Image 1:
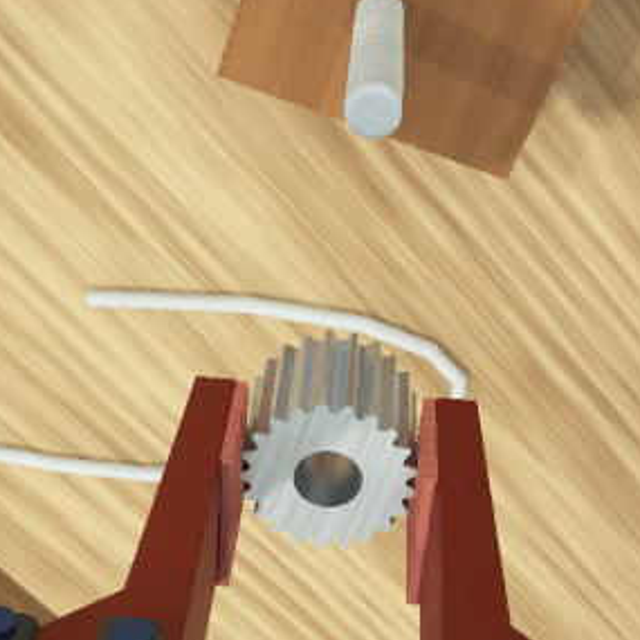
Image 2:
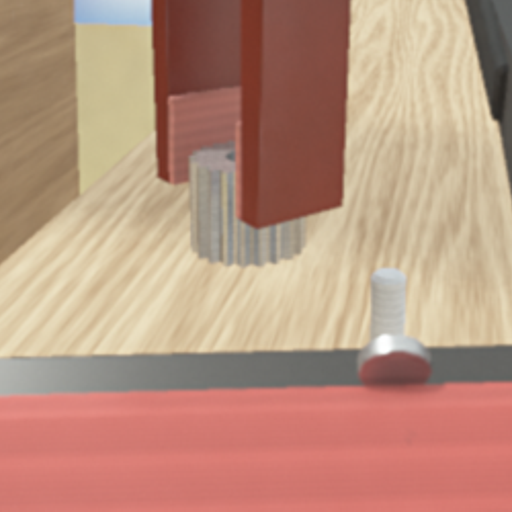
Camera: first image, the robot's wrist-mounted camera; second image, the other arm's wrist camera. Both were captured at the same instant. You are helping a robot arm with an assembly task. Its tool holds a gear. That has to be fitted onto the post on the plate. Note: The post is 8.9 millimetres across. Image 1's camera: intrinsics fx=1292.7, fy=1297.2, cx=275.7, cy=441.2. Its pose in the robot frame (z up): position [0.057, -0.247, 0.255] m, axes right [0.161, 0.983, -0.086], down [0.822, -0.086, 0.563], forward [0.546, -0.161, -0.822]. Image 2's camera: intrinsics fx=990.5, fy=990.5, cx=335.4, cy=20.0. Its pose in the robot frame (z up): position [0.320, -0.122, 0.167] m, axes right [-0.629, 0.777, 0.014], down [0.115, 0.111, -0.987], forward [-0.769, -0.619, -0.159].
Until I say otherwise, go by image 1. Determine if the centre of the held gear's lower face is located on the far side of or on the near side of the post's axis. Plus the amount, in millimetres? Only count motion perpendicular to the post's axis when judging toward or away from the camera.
far side, 41.2 mm

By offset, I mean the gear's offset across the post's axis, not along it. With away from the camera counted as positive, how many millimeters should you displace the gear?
-41.2 mm

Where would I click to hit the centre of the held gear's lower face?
(334, 402)

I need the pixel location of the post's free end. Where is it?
(372, 114)

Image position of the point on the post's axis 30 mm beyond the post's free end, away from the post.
(367, 195)

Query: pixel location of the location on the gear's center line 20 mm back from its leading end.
(327, 476)

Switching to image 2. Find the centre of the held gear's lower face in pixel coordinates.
(248, 244)

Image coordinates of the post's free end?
(388, 273)

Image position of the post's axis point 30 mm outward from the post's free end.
(391, 158)

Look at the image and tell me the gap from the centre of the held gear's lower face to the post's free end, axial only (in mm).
16.9 mm

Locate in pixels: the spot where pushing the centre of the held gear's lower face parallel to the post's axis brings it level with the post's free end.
(248, 315)

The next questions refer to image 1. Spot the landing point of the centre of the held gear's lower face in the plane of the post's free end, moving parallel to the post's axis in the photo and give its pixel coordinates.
(339, 348)

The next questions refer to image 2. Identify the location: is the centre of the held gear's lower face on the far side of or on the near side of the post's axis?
near side

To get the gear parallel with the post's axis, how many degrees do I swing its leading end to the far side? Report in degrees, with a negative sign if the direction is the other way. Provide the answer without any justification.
0
